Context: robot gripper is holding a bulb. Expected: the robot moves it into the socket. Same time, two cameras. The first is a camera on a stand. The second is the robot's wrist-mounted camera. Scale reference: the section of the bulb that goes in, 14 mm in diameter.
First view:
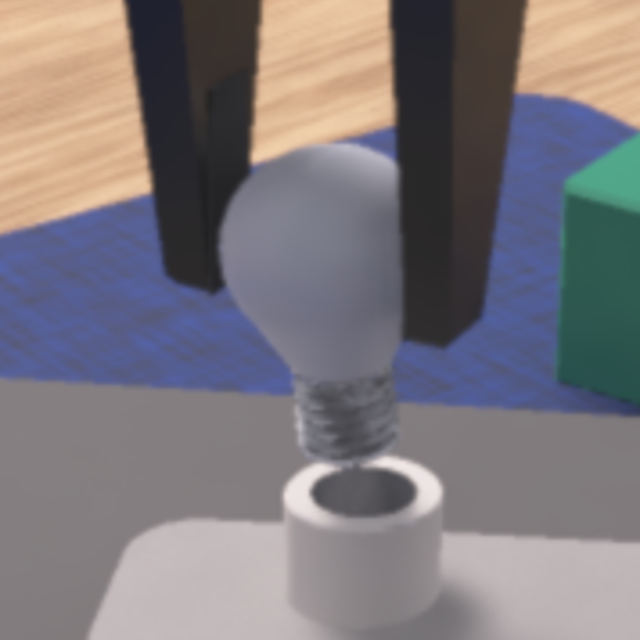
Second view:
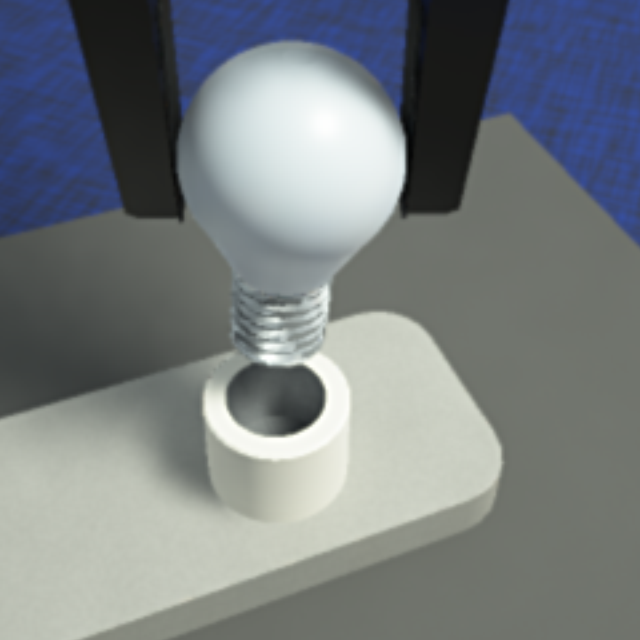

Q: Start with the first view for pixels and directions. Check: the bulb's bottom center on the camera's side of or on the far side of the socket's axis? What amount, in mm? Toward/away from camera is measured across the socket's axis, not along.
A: 3 mm to the camera's side
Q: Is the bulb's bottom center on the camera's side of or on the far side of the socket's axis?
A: Camera's side
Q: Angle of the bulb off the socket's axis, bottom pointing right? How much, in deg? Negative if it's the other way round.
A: 5
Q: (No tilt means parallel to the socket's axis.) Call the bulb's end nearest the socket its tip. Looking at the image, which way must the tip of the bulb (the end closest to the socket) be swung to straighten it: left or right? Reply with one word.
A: left
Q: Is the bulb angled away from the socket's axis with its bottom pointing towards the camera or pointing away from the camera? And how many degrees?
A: 1 deg away
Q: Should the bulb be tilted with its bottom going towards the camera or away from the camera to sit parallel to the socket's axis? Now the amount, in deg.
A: 1 deg towards
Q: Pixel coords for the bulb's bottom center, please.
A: (350, 444)
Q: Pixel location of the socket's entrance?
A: (364, 491)
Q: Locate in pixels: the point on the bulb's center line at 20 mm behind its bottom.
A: (338, 319)
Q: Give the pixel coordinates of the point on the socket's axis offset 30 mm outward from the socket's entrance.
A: (367, 305)
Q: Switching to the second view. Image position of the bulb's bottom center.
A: (277, 335)
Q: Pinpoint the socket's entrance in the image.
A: (276, 396)
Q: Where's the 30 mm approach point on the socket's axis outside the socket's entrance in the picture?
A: (271, 246)
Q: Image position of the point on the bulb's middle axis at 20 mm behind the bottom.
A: (286, 226)
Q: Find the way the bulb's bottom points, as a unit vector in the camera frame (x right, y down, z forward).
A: [-0.07, 0.80, 0.60]
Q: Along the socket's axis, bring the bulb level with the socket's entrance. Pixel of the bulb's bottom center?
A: (278, 378)
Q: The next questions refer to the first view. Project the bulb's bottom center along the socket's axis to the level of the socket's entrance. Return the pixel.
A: (349, 501)
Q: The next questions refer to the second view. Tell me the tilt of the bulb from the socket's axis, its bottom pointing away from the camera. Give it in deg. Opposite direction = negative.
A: -3
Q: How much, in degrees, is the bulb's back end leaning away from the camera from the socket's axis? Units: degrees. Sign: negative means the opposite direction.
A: 3
